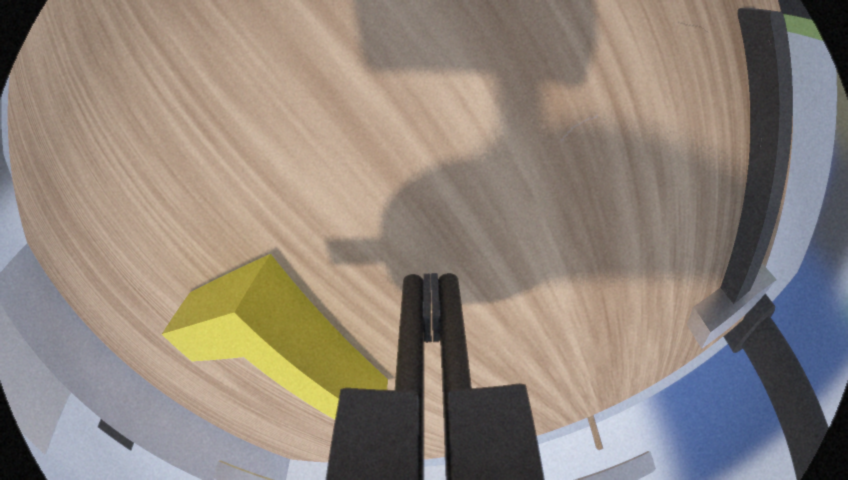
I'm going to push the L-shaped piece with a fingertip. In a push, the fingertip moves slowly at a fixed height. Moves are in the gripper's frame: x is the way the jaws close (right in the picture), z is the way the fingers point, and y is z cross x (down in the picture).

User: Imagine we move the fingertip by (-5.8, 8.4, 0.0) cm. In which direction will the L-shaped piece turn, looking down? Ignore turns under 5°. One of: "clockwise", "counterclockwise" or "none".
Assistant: clockwise
